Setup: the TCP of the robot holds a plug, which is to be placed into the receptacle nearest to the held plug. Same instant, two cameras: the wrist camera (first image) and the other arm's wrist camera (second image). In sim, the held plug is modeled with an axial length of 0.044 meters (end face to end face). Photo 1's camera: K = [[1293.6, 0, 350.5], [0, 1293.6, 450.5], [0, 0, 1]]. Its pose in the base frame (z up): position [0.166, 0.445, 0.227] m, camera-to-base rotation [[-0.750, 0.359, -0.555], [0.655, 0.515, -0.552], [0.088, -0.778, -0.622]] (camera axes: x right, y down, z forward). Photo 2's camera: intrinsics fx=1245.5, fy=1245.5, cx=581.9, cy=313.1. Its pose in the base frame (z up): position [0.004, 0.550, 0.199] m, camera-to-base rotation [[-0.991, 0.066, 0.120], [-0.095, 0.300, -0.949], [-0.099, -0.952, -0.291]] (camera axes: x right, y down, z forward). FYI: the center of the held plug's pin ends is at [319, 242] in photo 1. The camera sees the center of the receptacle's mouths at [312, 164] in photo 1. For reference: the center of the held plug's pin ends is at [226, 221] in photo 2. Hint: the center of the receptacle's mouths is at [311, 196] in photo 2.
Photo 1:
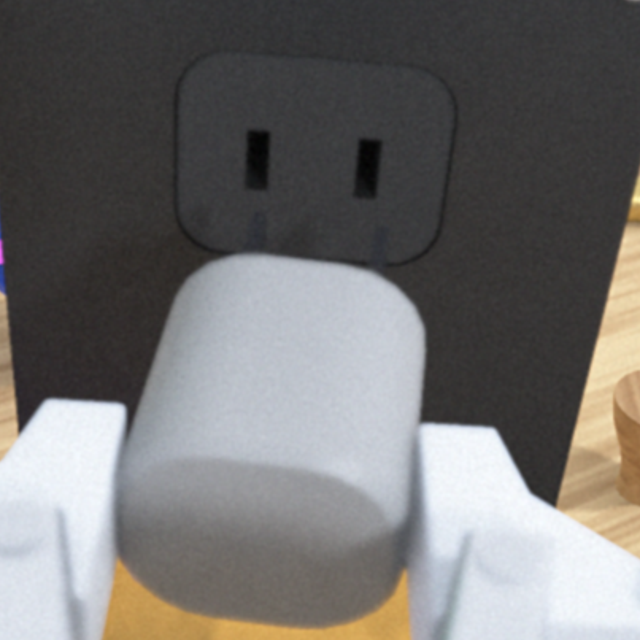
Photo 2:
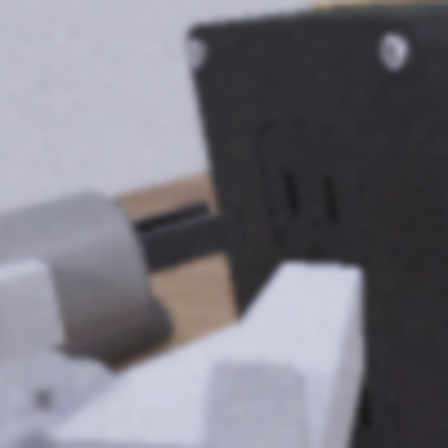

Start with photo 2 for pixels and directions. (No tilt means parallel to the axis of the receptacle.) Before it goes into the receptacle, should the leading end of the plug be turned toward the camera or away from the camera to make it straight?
away
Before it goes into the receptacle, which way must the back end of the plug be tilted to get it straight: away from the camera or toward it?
The back end must be tilted 6° toward the camera.
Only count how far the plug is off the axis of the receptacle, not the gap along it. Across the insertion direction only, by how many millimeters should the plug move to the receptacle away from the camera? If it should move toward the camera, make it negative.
+1 mm
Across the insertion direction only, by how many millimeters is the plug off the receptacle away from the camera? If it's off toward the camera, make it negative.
-1 mm
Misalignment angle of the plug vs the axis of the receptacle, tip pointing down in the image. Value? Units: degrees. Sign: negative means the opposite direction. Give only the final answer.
-3
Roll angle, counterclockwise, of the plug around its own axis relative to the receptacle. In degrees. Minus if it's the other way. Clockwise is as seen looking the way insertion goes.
0
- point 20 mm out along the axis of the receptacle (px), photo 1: [309, 252]
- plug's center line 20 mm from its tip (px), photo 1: [295, 359]
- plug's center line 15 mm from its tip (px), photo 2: [138, 248]
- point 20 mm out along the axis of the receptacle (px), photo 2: [206, 222]
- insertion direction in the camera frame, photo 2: [0.72, -0.27, 0.64]
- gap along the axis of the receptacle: 17 mm
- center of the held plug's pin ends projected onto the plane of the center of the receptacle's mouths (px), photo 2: [314, 199]
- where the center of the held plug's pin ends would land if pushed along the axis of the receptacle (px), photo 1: [320, 169]
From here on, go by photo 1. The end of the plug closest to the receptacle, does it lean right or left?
It leans right.
